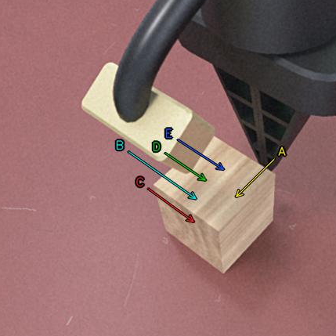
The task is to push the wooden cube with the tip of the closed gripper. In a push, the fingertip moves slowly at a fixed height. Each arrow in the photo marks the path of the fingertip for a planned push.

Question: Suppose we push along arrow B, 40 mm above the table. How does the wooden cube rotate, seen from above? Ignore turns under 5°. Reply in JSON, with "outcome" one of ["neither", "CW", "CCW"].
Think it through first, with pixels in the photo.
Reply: The push goes from (128, 151) to (195, 198).
In the photo, it goes mostly right.
The center of mass is at (217, 203). Projected to the push's height, it's at (215, 190).
The push's line passes below the center of mass.
Pushing right, below the center of mass, turns it counterclockwise.
Answer: {"outcome": "CCW"}
